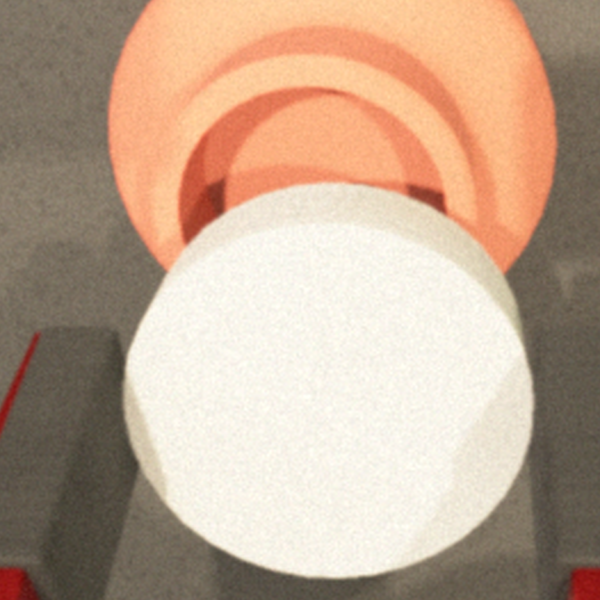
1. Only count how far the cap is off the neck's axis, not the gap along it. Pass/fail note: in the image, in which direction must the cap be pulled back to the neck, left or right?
Left
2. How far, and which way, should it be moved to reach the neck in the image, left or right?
8 mm left
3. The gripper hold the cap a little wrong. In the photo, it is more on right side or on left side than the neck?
Right side
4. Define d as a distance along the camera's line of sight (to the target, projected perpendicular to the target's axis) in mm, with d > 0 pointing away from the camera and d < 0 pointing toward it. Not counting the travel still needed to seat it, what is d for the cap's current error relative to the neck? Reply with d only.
17
